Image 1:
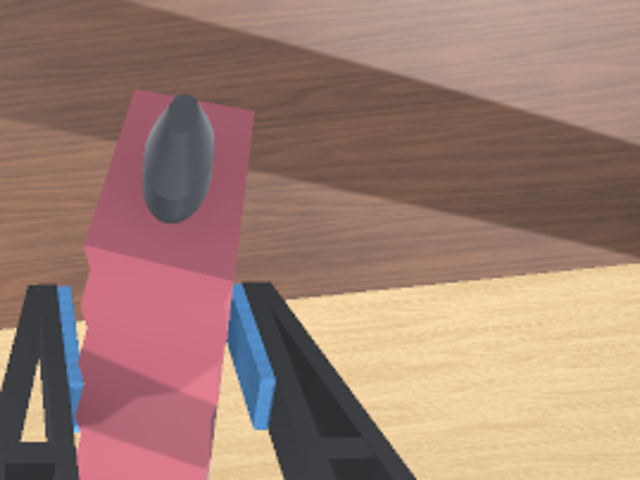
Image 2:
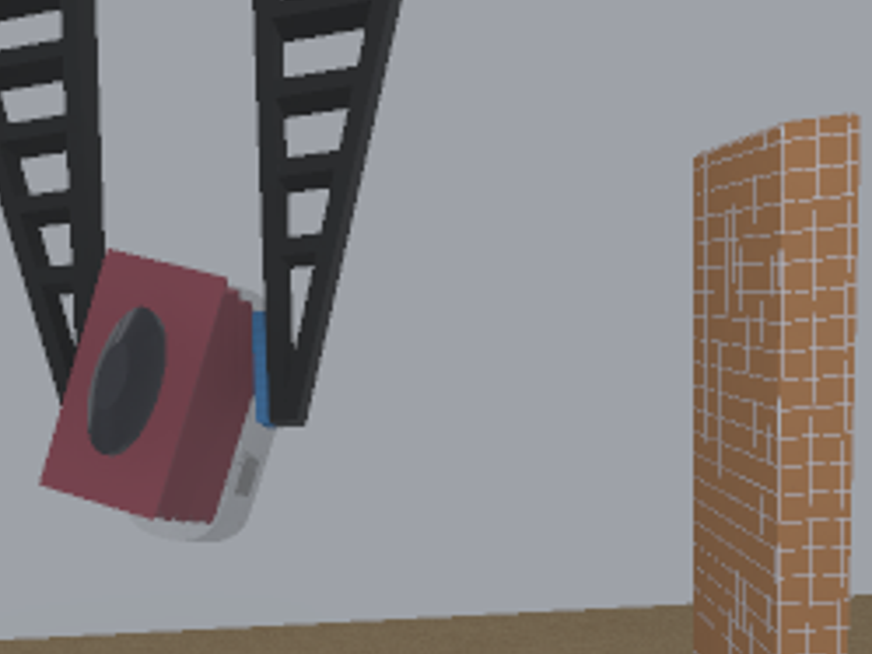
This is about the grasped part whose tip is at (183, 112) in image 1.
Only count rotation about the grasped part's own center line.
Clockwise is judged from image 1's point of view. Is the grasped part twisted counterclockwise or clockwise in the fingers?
clockwise

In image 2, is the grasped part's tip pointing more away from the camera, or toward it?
toward

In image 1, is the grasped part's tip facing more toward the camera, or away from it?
toward
